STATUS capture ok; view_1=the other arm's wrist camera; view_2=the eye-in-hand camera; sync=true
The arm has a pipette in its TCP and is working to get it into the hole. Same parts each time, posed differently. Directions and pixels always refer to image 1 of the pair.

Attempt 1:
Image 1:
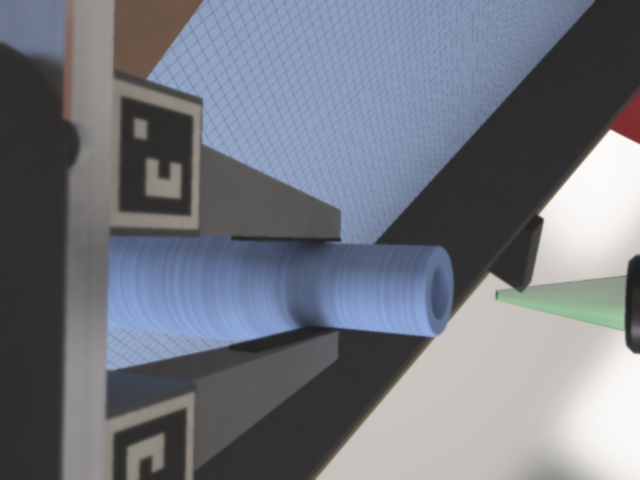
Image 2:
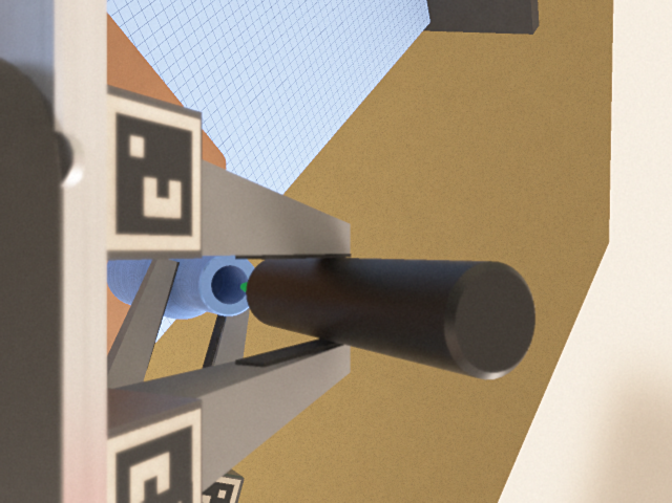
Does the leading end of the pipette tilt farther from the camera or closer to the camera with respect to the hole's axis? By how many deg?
0°

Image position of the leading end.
[496, 295]

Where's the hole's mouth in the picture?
[440, 291]

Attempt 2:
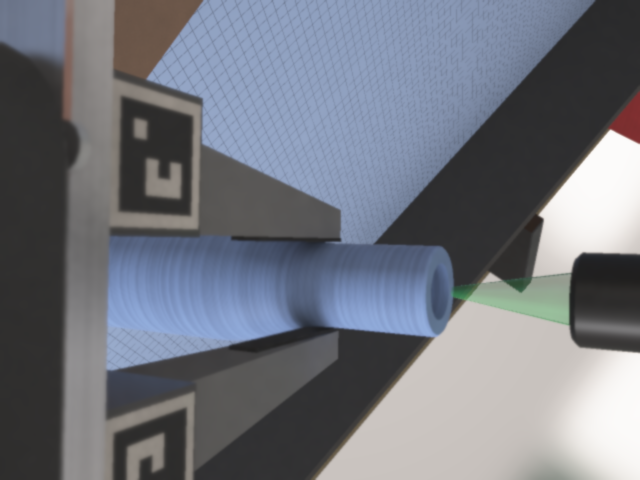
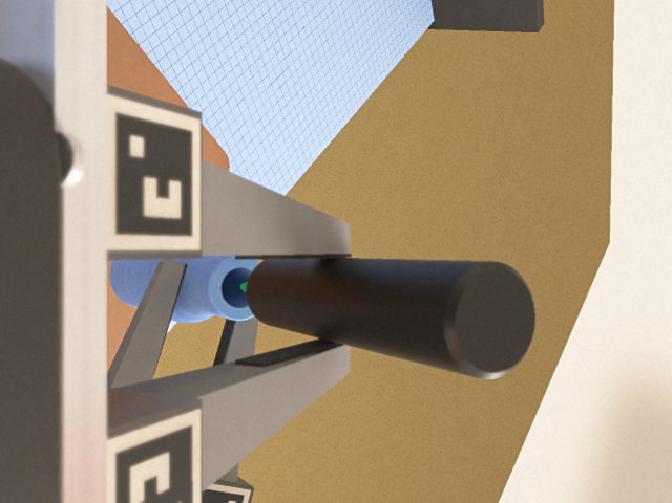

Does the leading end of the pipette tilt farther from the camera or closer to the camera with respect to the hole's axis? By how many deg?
0°

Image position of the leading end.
[452, 291]

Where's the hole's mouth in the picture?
[440, 291]

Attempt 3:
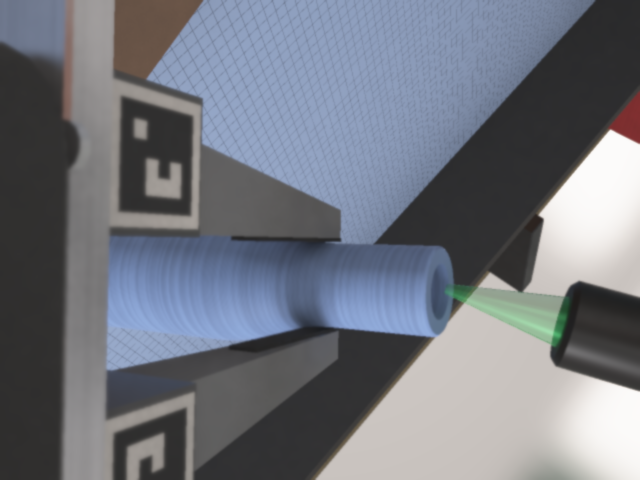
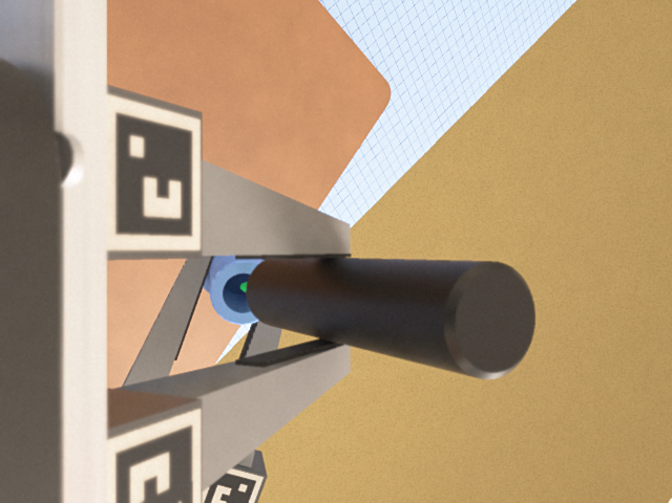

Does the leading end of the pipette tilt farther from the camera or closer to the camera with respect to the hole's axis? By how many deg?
closer, 16°

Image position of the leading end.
[445, 288]

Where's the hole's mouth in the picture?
[440, 291]

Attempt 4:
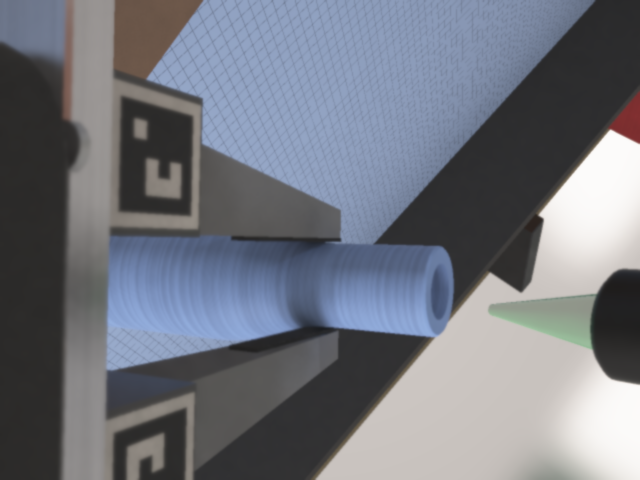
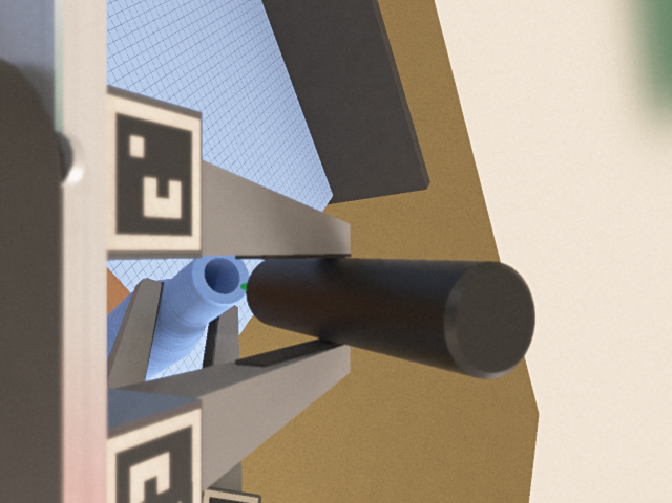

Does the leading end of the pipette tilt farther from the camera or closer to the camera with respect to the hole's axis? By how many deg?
farther, 22°

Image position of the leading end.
[491, 309]

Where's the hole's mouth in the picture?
[440, 291]

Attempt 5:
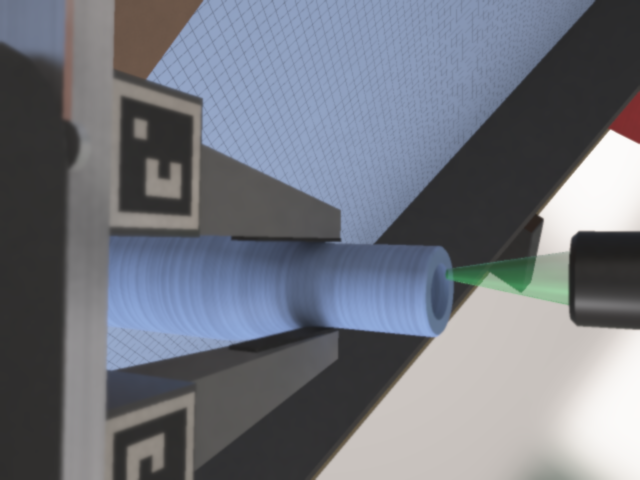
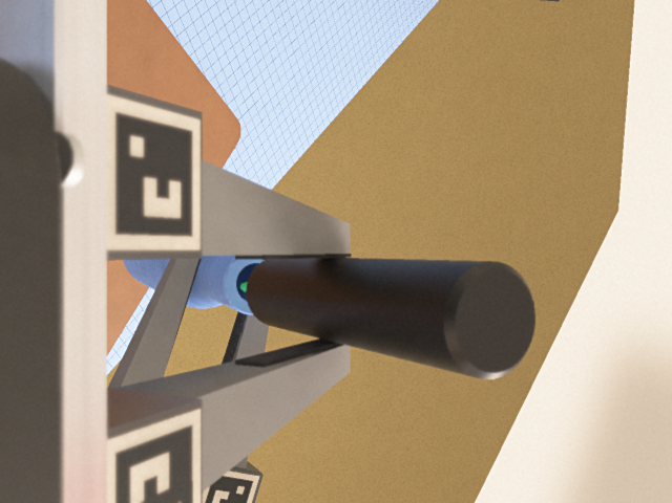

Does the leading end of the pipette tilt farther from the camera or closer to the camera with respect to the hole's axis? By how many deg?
closer, 4°

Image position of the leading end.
[446, 274]

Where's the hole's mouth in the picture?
[440, 291]

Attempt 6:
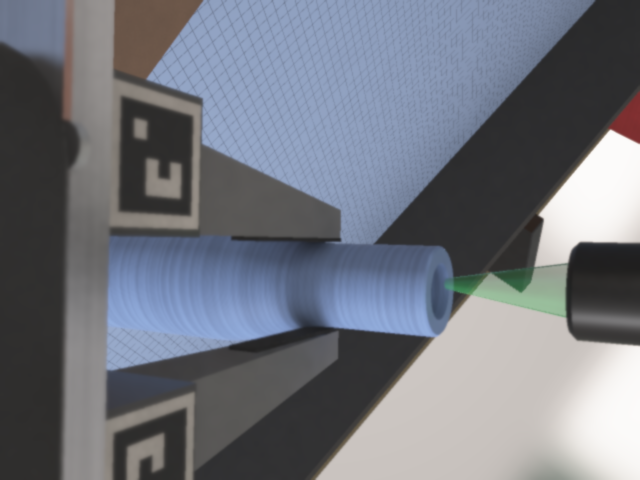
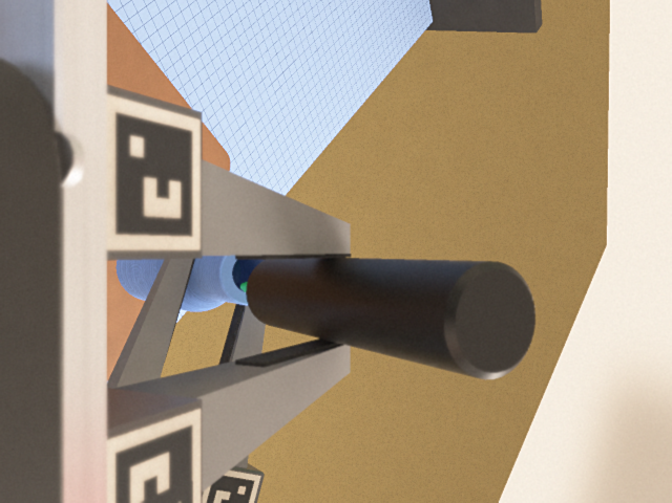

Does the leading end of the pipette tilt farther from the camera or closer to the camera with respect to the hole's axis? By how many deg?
0°

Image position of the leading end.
[446, 283]

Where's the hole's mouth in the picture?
[440, 291]
